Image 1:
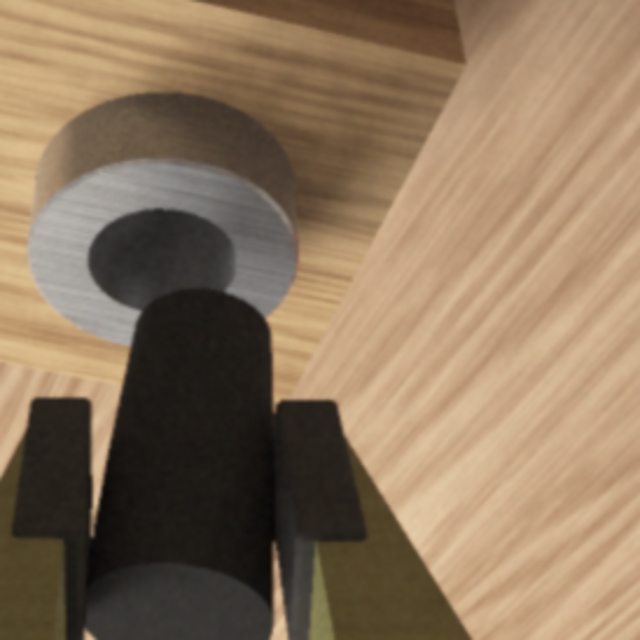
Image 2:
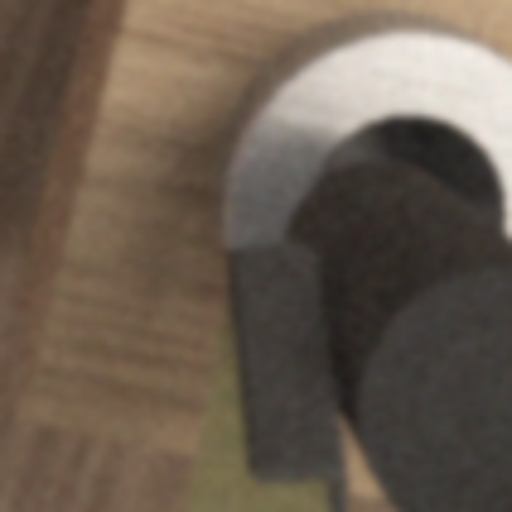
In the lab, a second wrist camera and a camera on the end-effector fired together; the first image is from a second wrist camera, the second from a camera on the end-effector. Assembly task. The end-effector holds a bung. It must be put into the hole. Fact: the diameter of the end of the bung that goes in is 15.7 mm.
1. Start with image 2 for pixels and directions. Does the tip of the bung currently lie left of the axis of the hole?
yes

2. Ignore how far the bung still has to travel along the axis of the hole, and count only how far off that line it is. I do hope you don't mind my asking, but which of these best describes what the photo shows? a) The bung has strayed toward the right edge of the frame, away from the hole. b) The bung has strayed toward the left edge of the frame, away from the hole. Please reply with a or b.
b
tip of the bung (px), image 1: [202, 336]
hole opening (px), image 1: [162, 262]
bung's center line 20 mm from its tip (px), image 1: [187, 498]
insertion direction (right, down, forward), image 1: [0.04, -0.71, 0.70]
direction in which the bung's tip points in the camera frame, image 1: [0.11, -0.70, 0.71]
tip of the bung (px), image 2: [374, 252]
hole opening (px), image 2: [408, 213]
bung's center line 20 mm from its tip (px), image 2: [443, 339]
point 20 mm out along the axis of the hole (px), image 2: [457, 284]
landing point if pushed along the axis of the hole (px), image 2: [353, 217]
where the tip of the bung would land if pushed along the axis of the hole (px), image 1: [203, 262]

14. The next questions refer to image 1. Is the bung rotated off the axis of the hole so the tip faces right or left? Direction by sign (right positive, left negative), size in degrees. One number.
4

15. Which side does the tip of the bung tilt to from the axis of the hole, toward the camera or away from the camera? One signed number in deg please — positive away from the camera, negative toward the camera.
1

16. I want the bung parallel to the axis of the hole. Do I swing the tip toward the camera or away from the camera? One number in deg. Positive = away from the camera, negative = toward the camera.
-1
